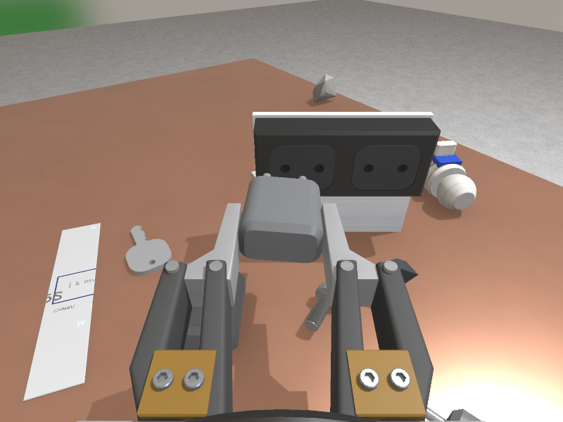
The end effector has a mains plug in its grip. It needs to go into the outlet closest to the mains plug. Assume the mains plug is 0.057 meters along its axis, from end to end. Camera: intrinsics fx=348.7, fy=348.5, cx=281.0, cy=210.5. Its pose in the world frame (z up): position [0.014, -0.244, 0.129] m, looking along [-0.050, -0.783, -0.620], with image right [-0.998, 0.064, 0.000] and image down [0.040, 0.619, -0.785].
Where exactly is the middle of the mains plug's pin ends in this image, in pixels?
(284, 177)
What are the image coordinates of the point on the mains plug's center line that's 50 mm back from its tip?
(281, 236)
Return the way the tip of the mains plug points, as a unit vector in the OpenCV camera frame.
[0.04, -0.57, 0.82]
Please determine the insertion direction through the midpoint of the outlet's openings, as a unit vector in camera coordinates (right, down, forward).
[0.00, -0.62, 0.78]
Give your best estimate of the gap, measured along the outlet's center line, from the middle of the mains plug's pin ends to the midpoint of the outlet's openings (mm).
10.6 mm
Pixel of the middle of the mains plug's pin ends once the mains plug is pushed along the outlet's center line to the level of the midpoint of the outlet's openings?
(284, 167)
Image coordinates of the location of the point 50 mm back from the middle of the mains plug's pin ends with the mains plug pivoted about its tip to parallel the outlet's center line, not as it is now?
(285, 242)
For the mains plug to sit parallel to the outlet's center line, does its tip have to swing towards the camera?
Yes
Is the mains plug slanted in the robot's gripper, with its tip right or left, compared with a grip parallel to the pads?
Right
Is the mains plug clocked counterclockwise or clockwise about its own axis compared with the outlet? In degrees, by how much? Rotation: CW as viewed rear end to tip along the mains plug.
Clockwise, 4°
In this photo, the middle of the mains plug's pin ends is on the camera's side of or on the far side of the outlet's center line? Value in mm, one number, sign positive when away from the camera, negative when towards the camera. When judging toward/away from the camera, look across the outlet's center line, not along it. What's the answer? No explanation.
-1.7
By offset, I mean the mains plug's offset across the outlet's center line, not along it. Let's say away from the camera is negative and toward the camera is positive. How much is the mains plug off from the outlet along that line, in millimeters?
+1.7 mm
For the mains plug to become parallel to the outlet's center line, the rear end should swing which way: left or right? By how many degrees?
Right, 2°
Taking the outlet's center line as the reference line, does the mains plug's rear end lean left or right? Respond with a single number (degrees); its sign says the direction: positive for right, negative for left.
-2
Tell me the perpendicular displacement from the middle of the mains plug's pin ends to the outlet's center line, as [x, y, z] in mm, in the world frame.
[-9.7, 0.6, -1.1]
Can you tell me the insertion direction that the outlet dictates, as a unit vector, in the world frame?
[-0.06, -1.00, 0.00]
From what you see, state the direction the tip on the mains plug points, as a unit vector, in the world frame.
[-0.10, -0.99, -0.06]
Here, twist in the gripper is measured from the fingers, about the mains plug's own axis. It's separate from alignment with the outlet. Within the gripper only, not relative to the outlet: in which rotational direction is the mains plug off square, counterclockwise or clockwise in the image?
Clockwise
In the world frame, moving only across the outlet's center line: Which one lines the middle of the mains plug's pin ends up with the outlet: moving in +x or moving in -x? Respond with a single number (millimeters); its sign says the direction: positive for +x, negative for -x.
-9.7
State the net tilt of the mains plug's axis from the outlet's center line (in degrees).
4°
